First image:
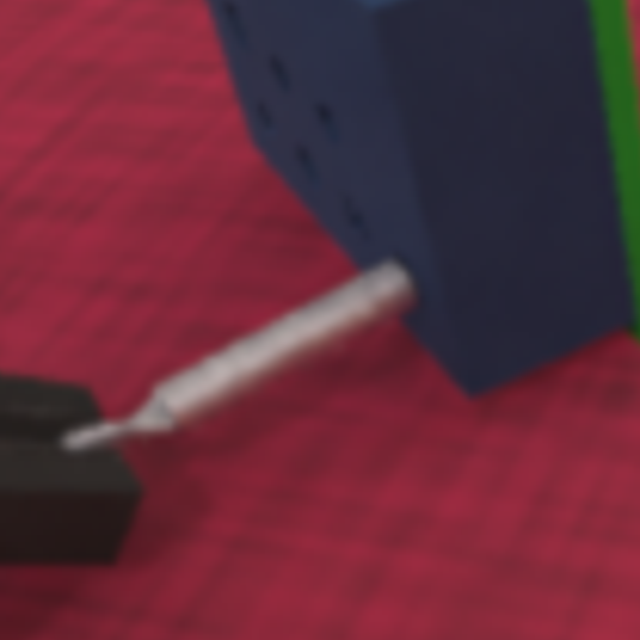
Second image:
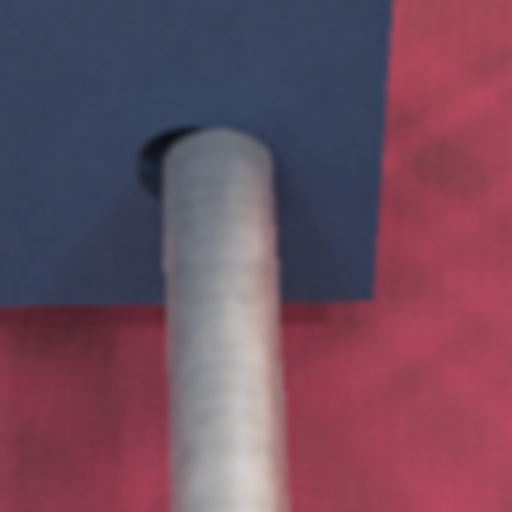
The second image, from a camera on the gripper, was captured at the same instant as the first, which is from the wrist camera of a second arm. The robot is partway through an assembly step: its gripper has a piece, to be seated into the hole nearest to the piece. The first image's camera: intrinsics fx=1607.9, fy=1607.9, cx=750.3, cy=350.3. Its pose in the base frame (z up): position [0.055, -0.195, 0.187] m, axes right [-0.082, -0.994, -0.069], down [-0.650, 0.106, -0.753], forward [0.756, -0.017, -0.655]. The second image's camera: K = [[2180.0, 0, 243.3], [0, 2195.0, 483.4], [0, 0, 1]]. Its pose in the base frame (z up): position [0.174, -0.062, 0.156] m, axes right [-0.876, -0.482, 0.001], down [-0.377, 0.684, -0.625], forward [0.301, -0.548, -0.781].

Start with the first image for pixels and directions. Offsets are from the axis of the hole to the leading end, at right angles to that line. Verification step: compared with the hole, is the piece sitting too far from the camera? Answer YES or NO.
NO
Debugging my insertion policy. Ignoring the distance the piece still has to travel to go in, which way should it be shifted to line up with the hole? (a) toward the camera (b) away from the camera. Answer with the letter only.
b
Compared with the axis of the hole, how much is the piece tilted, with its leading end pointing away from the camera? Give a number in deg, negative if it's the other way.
-2
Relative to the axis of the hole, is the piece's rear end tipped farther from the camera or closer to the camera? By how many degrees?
2° farther
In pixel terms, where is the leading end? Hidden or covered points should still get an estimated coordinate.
(409, 280)
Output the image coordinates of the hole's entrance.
(407, 279)
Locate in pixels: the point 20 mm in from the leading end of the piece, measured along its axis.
(273, 354)
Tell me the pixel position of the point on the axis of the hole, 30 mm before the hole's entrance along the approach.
(194, 373)
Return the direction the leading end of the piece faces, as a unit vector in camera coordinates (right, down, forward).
[0.80, -0.49, 0.34]
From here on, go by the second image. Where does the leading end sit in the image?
(217, 159)
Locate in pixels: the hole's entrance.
(189, 168)
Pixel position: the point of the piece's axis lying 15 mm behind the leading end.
(223, 342)
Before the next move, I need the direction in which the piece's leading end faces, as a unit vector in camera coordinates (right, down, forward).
[-0.03, -0.84, 0.55]
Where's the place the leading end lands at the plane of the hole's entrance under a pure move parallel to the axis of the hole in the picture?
(217, 154)
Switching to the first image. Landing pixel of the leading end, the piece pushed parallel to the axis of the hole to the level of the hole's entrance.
(412, 279)
